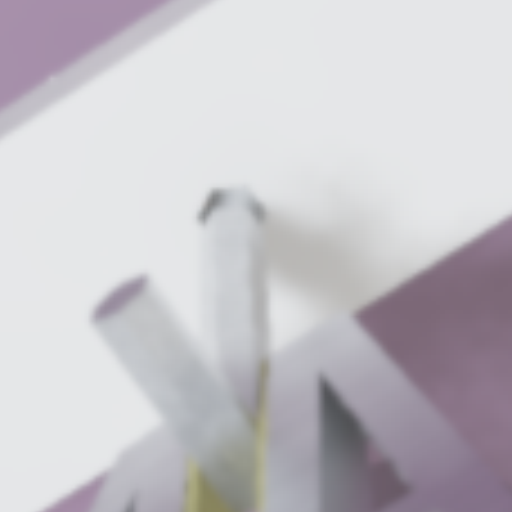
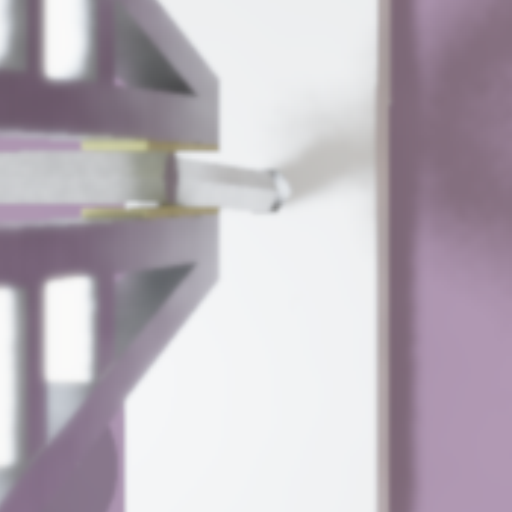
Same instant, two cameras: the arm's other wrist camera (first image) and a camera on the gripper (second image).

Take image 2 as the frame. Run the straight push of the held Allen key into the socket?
Yes. It's lined up and straight, so guide it straight in.
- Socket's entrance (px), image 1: (232, 216)
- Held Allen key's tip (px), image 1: (231, 233)
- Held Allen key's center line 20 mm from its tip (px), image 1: (237, 376)
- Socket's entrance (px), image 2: (265, 191)
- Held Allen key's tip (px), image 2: (257, 191)
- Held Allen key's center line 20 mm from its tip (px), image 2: (186, 183)
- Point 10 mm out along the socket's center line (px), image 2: (232, 190)
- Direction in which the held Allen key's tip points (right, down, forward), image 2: [0.14, 0.04, 0.99]
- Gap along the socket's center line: 2.6 mm
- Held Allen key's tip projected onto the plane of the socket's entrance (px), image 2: (265, 191)
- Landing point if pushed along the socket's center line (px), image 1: (231, 216)
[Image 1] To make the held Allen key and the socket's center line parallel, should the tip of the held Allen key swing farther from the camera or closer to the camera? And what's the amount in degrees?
0.9 deg closer
